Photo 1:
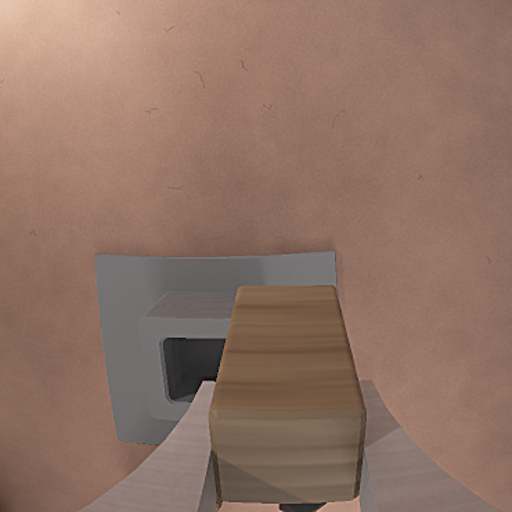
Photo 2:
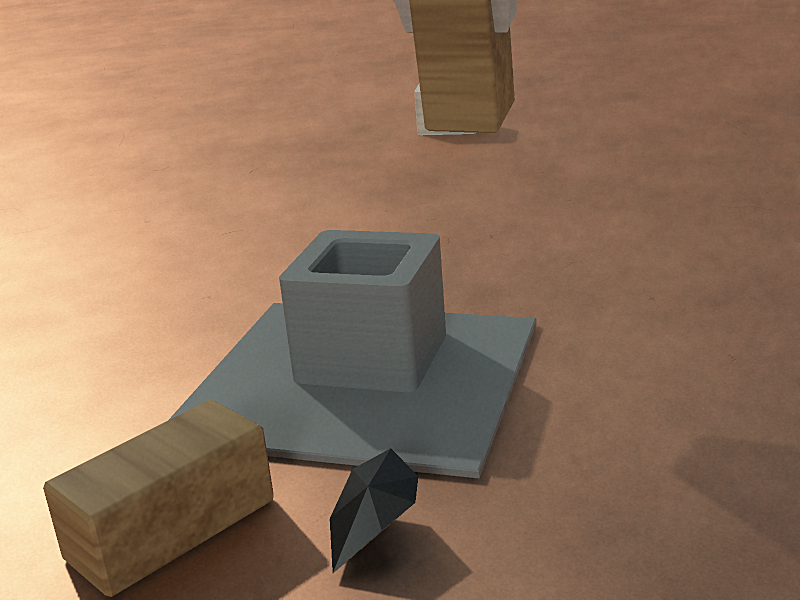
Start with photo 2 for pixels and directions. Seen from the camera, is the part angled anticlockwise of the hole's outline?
No
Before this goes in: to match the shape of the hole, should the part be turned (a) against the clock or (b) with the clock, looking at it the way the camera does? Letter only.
a
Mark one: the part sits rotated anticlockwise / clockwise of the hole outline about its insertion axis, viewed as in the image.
clockwise
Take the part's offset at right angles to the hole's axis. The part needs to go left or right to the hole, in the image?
Left
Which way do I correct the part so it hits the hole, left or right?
left
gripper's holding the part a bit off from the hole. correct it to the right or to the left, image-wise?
to the left
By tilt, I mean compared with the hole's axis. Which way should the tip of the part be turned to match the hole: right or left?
Left
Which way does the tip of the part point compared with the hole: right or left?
Right
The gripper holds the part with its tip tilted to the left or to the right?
The tip is tilted to the right.
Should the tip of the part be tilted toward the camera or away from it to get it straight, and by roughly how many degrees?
Toward the camera, 10°
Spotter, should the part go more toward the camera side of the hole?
Yes
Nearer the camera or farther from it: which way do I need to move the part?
Nearer the camera.
